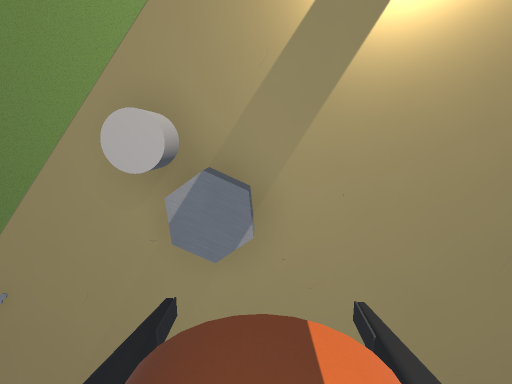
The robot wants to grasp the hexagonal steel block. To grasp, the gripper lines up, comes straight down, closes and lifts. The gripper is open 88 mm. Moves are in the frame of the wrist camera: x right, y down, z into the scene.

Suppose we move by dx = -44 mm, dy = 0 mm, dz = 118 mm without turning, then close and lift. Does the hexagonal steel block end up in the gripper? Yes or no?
No
